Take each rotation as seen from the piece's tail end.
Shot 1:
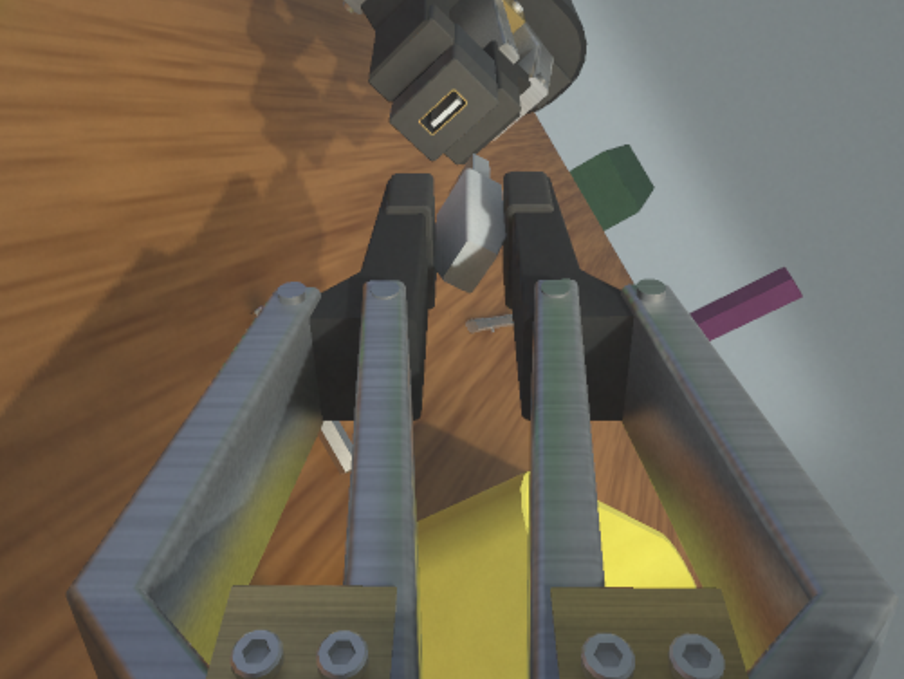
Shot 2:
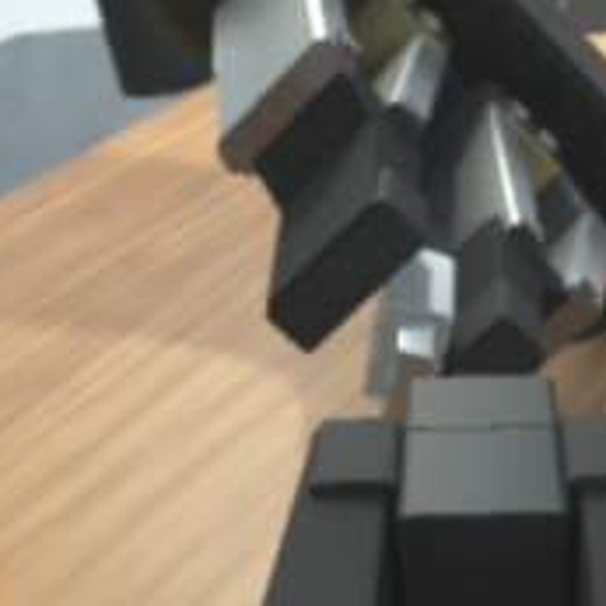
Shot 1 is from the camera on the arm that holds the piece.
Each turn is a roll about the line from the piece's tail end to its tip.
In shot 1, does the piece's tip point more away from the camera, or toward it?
away

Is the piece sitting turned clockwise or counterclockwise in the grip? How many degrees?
30° clockwise

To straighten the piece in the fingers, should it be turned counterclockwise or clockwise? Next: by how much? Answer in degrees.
30° counterclockwise
